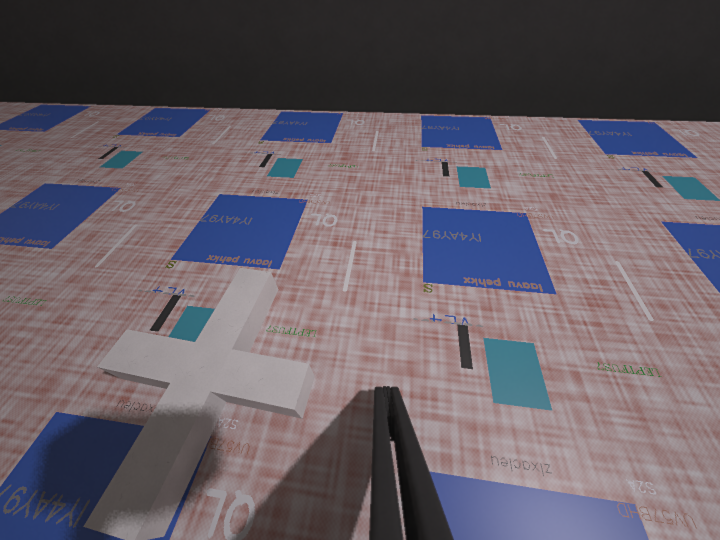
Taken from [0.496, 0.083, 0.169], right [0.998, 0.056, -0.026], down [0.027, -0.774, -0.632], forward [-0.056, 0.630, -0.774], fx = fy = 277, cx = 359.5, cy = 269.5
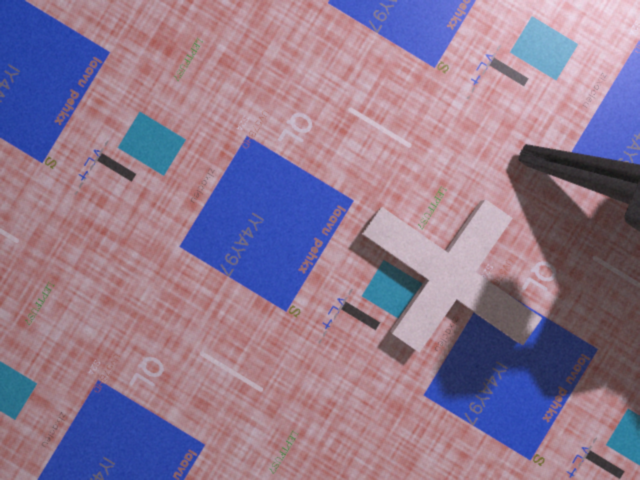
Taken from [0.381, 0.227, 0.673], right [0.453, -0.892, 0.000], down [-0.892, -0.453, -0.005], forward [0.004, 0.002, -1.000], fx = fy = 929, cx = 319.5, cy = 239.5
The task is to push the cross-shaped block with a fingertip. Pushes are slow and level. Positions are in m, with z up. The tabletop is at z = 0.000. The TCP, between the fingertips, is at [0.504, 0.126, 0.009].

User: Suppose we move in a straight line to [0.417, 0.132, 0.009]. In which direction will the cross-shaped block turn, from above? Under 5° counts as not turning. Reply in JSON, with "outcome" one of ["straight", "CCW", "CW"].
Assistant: {"outcome": "straight"}

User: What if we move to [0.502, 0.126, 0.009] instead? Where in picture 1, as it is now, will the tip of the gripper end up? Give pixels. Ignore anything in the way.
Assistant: [382, 396]

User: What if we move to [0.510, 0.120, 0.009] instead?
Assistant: [398, 408]

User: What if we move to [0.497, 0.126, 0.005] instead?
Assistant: [373, 398]
